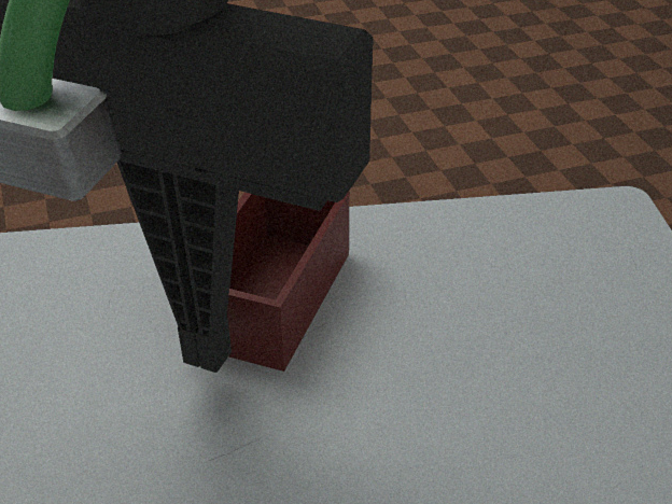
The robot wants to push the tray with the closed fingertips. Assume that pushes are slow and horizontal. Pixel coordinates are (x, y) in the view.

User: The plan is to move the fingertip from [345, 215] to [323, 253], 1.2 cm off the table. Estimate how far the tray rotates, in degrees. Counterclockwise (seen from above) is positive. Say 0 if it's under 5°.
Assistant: -8
